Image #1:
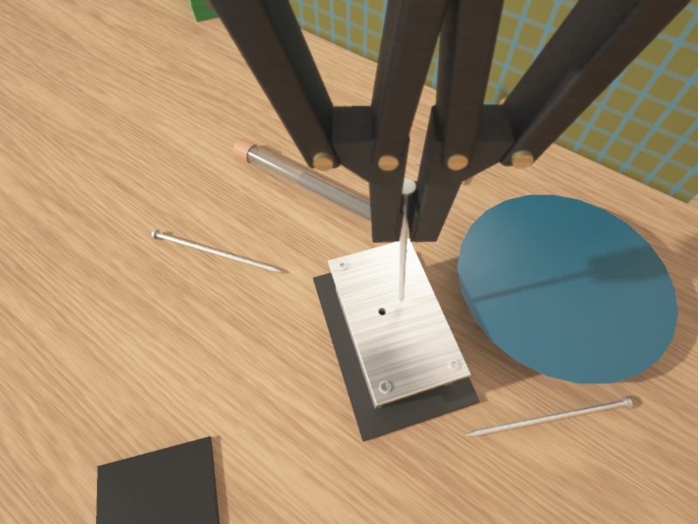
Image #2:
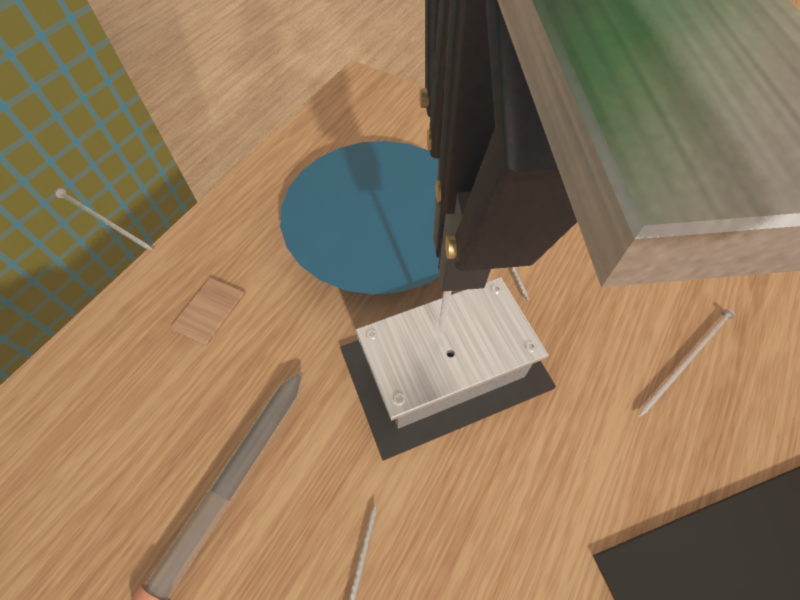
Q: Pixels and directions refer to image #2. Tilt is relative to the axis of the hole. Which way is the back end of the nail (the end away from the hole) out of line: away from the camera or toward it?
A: Toward it
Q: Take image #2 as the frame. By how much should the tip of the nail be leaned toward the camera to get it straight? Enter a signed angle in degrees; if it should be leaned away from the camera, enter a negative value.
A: 4°
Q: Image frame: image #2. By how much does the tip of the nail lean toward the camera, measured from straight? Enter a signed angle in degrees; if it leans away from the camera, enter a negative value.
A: -4°
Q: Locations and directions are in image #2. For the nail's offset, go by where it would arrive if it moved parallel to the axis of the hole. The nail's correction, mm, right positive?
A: 5.5 mm
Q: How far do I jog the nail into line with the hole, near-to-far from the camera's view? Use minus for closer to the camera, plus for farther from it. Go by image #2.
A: -6.8 mm
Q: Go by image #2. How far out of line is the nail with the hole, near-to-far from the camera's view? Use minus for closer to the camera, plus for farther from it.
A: +6.8 mm
